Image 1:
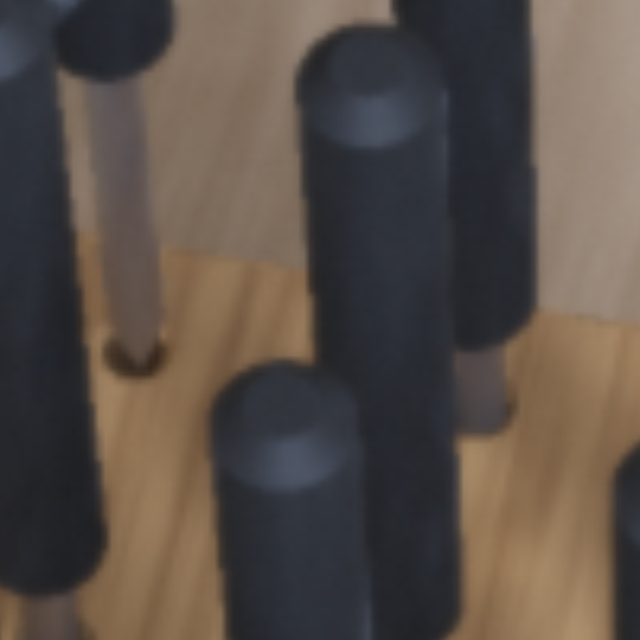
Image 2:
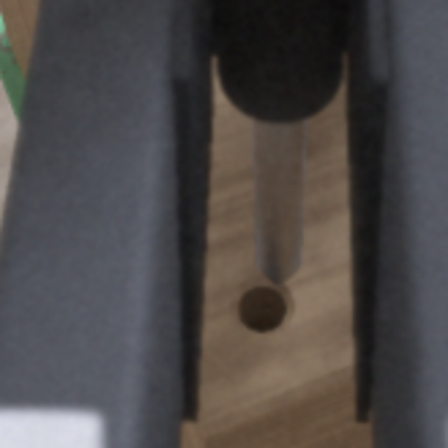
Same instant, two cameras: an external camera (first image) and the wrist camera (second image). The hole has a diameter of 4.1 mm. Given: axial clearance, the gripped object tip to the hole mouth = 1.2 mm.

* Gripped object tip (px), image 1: [140, 363]
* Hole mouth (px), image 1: [133, 346]
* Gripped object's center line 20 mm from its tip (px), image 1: [124, 197]
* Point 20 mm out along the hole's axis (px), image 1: [116, 180]
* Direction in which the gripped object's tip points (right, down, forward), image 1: [0.06, 0.47, 0.88]
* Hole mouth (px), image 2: [262, 306]
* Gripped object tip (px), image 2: [278, 283]
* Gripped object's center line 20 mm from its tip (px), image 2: [279, 186]
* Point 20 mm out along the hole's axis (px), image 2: [261, 212]
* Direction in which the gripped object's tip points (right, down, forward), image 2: [-0.01, 0.49, 0.87]
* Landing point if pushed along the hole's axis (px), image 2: [278, 288]
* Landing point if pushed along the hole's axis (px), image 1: [141, 372]
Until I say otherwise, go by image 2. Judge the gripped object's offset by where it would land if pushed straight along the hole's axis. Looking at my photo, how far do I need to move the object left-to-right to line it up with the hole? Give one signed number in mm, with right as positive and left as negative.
-1 mm
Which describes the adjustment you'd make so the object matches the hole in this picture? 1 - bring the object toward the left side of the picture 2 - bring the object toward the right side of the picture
1
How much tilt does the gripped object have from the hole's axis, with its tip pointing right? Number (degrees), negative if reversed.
0
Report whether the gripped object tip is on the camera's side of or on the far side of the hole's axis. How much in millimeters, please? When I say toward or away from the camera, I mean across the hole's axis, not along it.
2 mm to the far side
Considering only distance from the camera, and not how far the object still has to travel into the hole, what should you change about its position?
Move it closer to the camera
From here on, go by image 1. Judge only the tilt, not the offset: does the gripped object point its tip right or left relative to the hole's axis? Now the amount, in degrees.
0°
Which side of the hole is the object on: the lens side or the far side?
the lens side
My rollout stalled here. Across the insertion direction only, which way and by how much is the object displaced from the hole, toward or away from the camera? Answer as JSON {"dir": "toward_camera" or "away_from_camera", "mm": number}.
{"dir": "toward_camera", "mm": 2}
